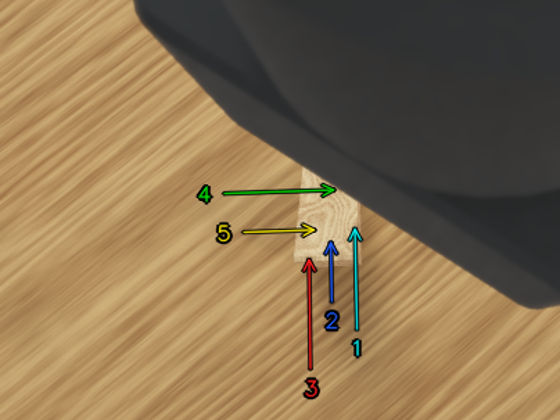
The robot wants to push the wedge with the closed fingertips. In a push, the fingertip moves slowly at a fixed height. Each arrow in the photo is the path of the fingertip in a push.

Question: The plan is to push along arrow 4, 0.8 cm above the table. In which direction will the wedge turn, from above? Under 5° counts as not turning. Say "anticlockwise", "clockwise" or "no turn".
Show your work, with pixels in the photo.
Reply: The push goes from (223, 193) to (333, 190).
In the photo, it goes mostly right.
The center of mass is at (330, 227).
The push's line passes above the center of mass.
Pushing right, above the center of mass, turns it clockwise.
Answer: clockwise
